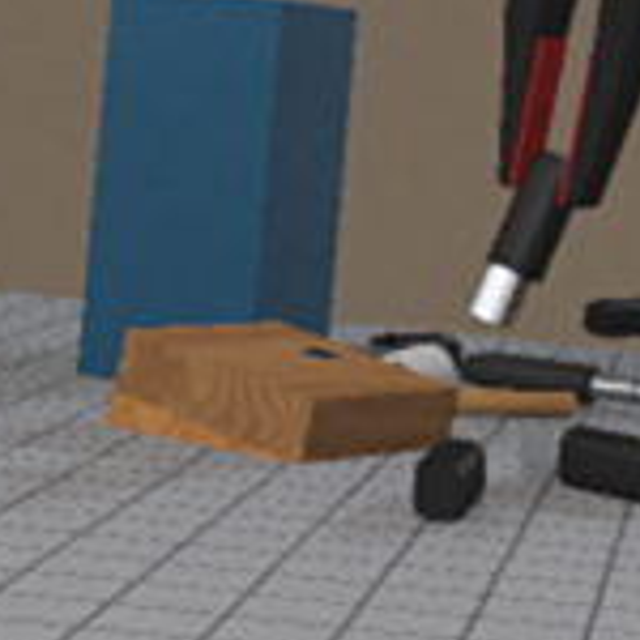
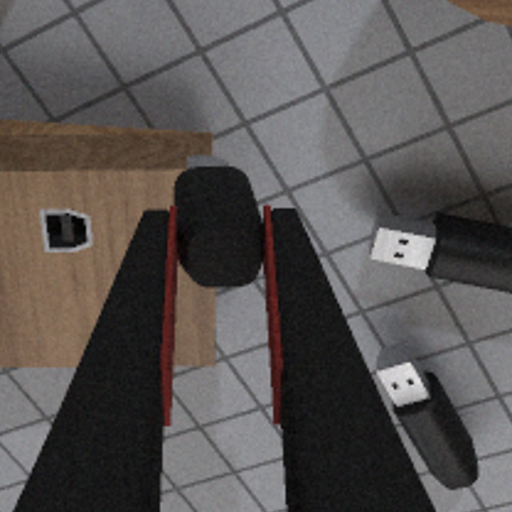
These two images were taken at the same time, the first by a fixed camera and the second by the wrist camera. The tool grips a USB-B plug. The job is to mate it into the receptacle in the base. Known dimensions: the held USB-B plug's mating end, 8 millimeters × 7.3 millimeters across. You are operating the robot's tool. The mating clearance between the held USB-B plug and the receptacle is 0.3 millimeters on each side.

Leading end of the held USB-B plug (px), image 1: (491,322)
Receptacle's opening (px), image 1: (320,353)
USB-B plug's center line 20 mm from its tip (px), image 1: (527,240)
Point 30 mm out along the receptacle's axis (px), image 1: (347,223)
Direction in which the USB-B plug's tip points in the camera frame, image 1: [-0.40, 0.90, -0.15]
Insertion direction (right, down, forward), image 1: [-0.20, 0.98, 0.04]
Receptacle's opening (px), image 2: (66,230)
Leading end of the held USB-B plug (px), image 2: (208,176)
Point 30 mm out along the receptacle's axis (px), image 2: (47,328)
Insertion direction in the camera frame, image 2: [-0.01, -0.59, 0.81]
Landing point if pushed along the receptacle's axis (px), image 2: (208,135)
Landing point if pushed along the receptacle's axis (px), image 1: (478,385)

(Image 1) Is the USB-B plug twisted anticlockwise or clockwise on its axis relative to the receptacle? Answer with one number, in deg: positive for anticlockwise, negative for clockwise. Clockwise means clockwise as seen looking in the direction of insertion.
0

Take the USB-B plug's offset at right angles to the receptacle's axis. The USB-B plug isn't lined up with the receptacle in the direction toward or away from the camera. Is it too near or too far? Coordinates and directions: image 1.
Too far

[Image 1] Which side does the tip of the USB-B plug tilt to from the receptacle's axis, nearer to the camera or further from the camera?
Nearer

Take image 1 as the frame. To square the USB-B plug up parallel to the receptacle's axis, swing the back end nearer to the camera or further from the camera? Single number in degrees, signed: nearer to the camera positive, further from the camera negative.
+11

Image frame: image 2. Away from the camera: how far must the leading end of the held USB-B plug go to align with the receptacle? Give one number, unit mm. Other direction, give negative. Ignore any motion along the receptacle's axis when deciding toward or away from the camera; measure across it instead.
+25.8

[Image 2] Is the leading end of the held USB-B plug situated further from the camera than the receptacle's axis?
No
